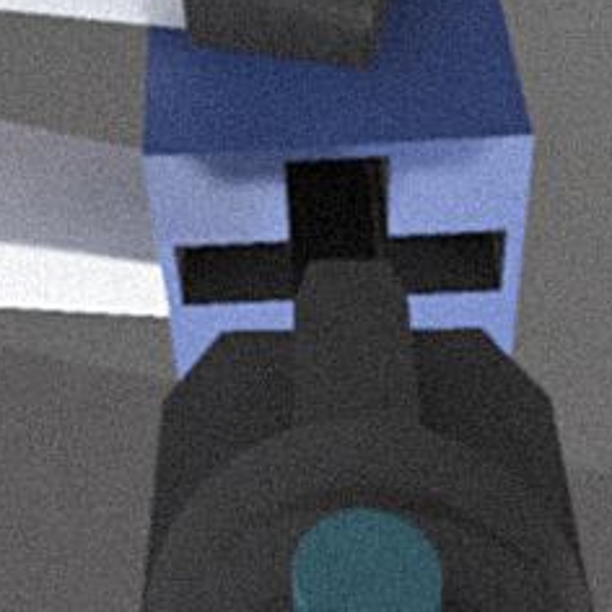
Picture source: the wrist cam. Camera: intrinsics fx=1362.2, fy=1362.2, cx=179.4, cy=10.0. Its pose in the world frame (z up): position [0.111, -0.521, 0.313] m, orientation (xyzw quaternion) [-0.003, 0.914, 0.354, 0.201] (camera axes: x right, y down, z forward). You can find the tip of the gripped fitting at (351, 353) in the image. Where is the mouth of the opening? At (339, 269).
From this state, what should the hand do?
Swing the gripped fitting's rear end 2.1° to the right and 7.6° further from the camera, pivoting on its tip. Shift the gripped fitting 5 mm further from the camera. Then guide it straight in.
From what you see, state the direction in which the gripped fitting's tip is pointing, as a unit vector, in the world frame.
[0.32, 0.13, -0.94]
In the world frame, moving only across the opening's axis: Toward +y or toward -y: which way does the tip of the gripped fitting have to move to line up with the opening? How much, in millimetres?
+y, 5 mm
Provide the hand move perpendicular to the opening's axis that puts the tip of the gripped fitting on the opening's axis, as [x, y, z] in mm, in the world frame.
[0.3, 4.7, 0.1]
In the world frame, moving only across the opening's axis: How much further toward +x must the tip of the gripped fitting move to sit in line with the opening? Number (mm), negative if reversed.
0
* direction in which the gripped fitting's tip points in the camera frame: [0.07, -0.55, 0.83]
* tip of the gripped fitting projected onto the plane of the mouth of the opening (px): (339, 230)
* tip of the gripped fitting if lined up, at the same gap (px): (350, 391)
